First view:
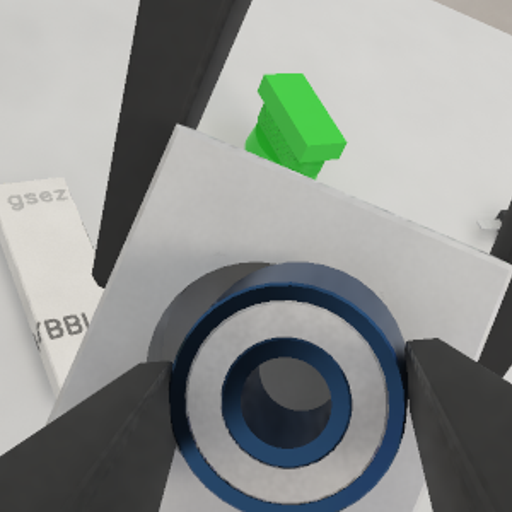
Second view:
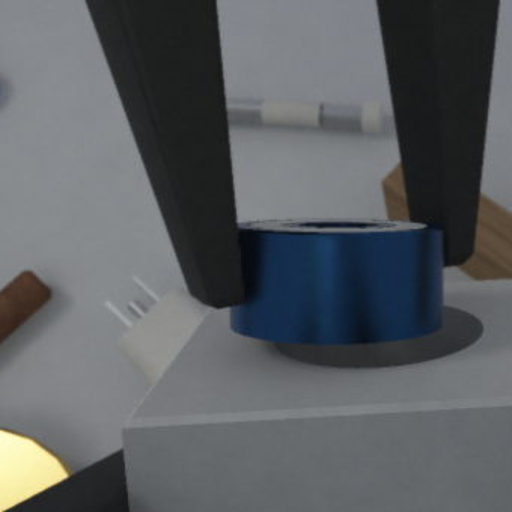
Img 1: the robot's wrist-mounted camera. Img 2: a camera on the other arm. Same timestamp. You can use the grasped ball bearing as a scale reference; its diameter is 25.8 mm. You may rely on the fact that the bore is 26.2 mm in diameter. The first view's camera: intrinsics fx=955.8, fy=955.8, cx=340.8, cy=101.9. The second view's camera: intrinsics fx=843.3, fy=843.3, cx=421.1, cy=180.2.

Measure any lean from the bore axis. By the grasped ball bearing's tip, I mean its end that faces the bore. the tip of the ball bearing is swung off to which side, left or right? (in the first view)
right
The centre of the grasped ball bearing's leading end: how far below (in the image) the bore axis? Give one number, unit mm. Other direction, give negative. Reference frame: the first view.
-0.6
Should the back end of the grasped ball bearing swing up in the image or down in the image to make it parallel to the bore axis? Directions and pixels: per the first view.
Up
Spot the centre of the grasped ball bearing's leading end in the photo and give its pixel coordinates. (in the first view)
(300, 369)
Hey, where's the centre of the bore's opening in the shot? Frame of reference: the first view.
(254, 371)
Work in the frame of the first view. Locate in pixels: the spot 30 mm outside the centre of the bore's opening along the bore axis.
(230, 440)
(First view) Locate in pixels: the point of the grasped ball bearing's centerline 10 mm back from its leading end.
(288, 397)
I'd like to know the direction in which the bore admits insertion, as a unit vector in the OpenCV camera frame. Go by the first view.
[-0.02, 0.07, 1.00]
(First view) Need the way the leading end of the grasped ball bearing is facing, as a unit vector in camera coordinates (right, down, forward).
[0.08, -0.02, 1.00]
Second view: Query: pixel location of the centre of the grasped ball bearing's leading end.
(337, 322)
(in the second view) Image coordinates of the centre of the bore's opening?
(379, 331)
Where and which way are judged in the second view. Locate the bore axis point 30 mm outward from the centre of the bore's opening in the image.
(366, 91)
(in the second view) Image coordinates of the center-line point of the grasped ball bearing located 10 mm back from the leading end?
(338, 241)
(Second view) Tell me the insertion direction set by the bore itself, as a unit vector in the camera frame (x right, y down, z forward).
[0.05, 0.99, 0.14]
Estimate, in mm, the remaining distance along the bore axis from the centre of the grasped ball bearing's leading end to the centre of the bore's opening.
2.2 mm
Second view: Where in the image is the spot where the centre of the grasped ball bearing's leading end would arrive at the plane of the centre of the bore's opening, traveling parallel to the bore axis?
(338, 340)
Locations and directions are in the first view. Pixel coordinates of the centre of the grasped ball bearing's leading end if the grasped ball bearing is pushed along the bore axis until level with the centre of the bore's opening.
(300, 366)
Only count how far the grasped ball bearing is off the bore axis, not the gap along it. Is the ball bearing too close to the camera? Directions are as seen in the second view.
Yes.
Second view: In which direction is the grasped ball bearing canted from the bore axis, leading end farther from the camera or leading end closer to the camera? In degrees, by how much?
7° closer
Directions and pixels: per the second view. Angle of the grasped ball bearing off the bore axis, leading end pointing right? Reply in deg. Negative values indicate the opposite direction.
-4
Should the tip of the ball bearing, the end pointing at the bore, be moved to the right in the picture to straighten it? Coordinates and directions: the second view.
Yes
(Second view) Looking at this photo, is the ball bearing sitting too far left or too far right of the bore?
It's sitting too far left.
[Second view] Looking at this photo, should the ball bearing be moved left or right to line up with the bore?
It should be moved right.
